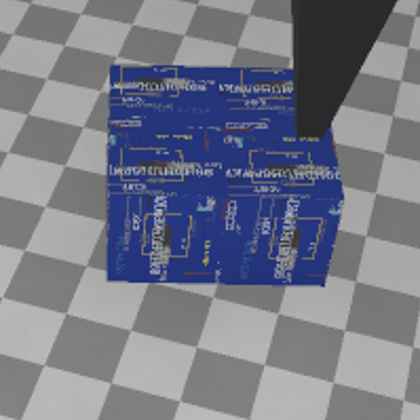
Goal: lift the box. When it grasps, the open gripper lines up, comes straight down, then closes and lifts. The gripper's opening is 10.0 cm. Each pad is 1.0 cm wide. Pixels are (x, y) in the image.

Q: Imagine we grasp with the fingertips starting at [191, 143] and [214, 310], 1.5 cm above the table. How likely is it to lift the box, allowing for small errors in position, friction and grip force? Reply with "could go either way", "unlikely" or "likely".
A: unlikely
